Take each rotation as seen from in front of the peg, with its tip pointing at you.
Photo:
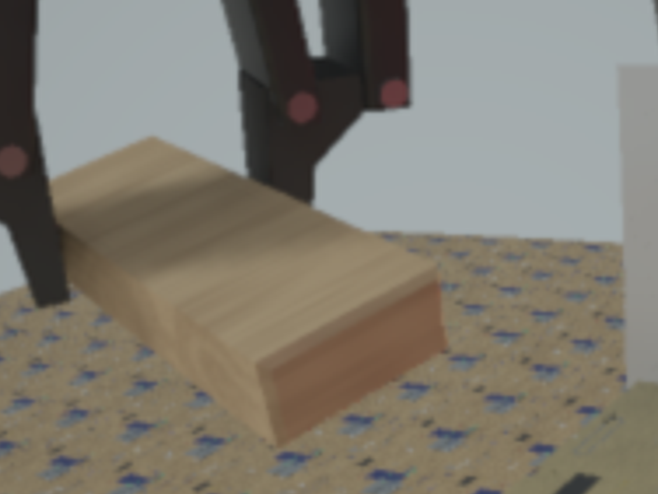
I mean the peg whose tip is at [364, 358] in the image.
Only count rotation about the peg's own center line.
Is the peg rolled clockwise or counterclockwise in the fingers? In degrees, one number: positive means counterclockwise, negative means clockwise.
7

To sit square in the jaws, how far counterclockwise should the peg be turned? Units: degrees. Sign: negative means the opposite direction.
-7
